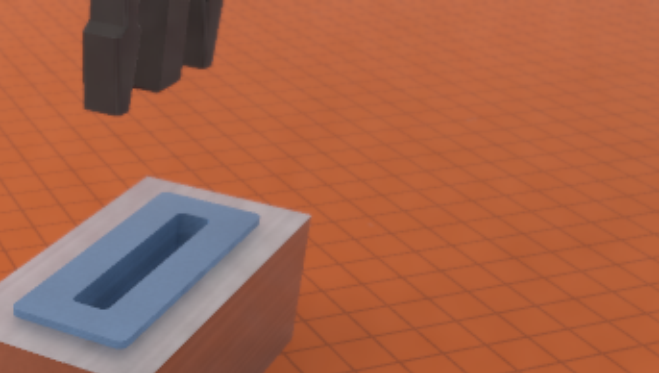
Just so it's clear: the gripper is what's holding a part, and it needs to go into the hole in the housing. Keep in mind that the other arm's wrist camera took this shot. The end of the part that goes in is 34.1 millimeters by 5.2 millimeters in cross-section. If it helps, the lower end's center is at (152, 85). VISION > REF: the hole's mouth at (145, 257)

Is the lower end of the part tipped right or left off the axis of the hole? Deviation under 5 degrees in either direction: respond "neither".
neither

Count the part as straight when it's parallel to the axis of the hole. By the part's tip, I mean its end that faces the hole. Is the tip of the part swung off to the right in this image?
No.

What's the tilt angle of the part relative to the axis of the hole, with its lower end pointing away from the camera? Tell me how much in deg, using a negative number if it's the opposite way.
-3

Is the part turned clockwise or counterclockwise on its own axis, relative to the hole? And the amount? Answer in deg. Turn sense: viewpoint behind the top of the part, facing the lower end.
3 degrees counterclockwise

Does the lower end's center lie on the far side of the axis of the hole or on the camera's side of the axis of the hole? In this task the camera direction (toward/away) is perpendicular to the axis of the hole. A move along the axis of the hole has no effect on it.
camera's side

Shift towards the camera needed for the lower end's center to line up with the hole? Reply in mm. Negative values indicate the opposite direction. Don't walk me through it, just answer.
-4.1
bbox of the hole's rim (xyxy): [70, 211, 212, 310]
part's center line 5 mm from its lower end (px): (156, 46)
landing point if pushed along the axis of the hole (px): (143, 269)
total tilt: 4 degrees
